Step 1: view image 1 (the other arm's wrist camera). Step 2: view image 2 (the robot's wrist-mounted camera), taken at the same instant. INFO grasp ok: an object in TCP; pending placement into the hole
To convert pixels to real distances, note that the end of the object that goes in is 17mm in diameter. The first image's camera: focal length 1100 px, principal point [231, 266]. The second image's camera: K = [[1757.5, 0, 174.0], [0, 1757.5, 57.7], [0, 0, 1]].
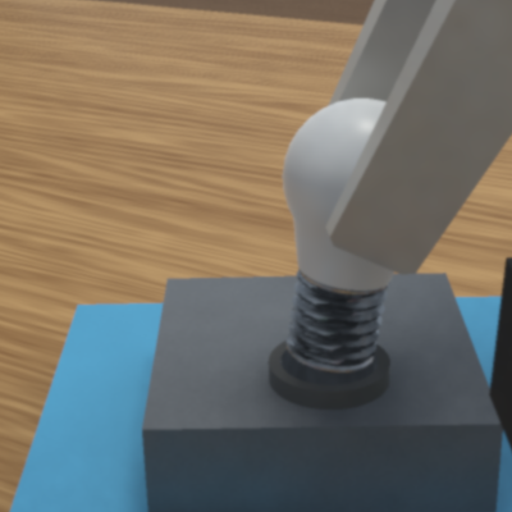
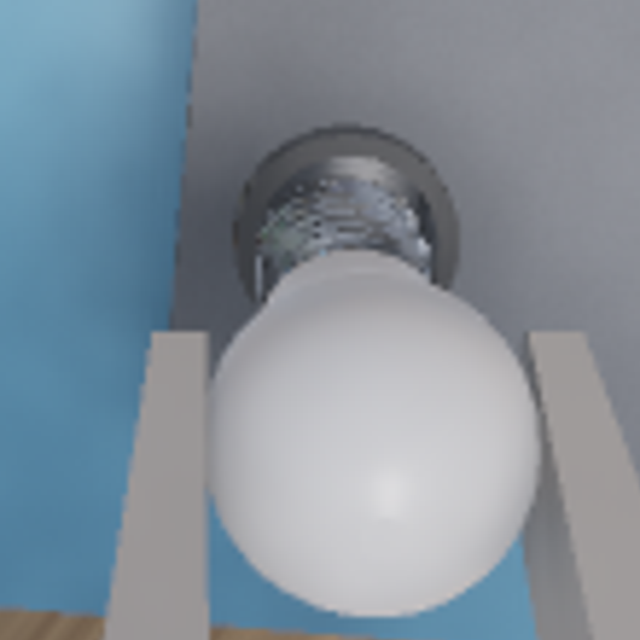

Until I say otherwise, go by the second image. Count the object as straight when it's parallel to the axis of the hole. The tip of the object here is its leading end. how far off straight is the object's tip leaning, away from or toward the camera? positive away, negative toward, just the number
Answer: -8°

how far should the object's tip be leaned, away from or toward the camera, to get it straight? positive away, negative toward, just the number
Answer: +8°

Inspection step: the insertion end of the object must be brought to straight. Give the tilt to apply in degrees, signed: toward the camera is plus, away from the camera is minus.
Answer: -8°

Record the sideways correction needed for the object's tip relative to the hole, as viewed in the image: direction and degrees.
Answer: Left, 2°

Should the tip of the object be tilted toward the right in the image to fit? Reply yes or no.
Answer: no

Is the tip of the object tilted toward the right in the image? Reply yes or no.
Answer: yes

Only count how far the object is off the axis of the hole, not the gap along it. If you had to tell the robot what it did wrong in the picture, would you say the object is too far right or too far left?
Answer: I'd say it's too far left.
